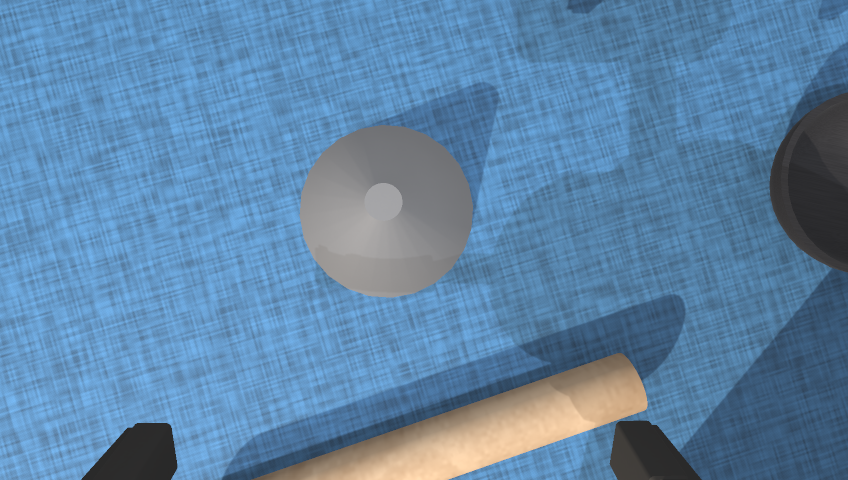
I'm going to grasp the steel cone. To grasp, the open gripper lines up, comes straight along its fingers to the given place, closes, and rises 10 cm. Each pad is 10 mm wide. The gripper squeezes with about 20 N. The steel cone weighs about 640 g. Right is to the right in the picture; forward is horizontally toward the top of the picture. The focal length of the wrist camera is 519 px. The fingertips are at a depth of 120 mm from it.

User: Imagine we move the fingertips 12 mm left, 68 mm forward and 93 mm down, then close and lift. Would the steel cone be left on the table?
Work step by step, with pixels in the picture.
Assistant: Open fingertips: (248, 196) and (492, 199)
Their height above the table: 27 mm
Way in: clear.
The fingers overlap it by 15 mm from their tips.
They meet a corner or a slope.
That's too steep for friction to hold.
Answer: Yes

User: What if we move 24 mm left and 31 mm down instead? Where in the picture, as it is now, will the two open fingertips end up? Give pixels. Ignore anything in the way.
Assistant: (137, 408) and (489, 406)

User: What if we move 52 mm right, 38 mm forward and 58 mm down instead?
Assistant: (403, 273) and (689, 274)

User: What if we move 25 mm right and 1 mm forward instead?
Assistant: (287, 439) and (716, 437)

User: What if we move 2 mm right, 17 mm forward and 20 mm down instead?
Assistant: (216, 356) and (589, 356)

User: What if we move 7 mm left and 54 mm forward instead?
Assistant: (146, 209) and (578, 213)
